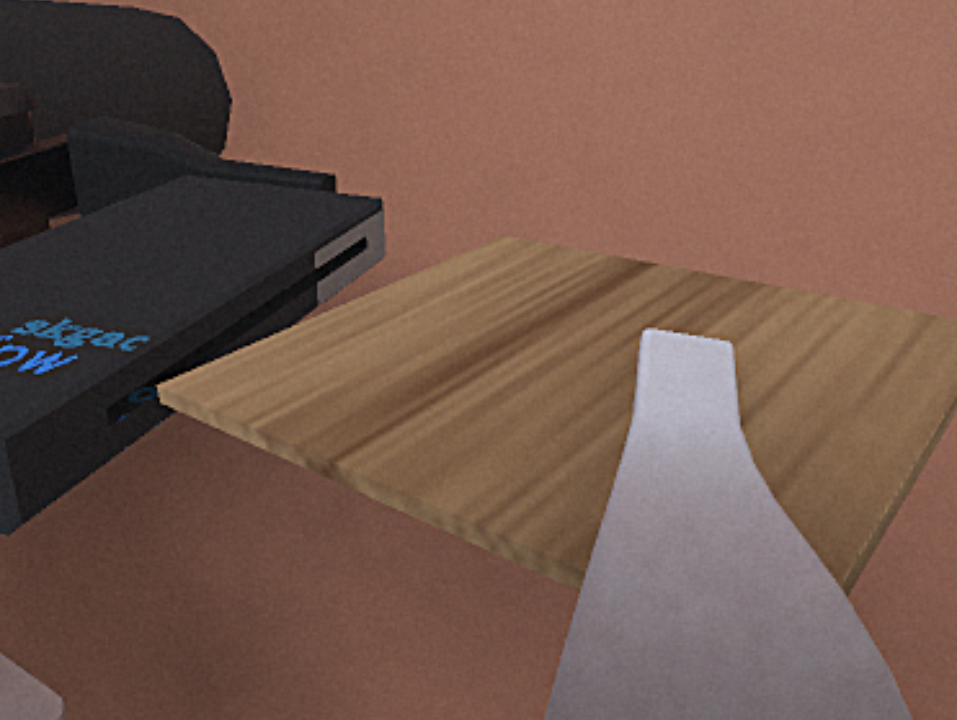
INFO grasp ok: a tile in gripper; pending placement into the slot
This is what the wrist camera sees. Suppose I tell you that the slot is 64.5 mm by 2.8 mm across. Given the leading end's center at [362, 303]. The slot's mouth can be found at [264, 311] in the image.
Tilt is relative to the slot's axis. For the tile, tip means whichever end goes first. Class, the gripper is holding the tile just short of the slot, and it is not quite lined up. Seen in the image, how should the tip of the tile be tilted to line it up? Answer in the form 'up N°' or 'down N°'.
down 5.1°
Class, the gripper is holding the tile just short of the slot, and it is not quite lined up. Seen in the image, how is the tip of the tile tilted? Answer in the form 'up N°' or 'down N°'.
up 5.1°
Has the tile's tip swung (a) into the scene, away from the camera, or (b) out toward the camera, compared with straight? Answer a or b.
a
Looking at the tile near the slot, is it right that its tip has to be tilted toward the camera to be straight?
Yes
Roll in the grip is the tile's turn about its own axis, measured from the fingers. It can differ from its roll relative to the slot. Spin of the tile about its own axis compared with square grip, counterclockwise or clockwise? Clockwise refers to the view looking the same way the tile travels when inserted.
counterclockwise
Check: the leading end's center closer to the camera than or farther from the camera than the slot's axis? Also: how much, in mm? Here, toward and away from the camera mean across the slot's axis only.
3 mm closer
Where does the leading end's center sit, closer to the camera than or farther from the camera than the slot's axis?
closer
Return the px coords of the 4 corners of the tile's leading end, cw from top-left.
[157, 384], [501, 235], [502, 247], [161, 401]
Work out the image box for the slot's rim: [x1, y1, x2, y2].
[106, 235, 367, 427]
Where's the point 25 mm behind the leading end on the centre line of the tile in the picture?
[474, 333]
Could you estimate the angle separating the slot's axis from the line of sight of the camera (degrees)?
56.6
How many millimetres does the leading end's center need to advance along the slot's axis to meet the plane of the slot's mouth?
19 mm
